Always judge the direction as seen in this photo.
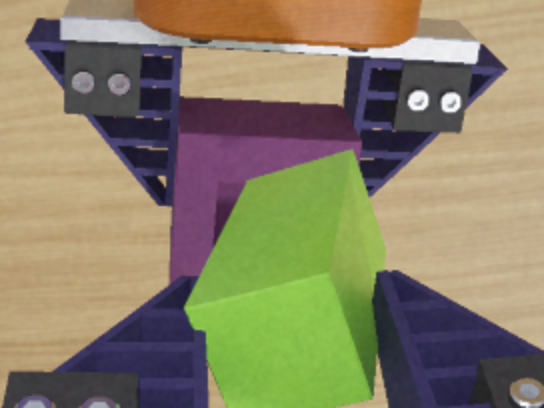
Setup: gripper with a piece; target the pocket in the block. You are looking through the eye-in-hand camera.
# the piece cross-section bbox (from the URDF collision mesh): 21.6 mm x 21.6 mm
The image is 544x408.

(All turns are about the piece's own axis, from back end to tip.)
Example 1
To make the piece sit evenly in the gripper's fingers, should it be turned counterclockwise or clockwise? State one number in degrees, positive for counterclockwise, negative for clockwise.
-21
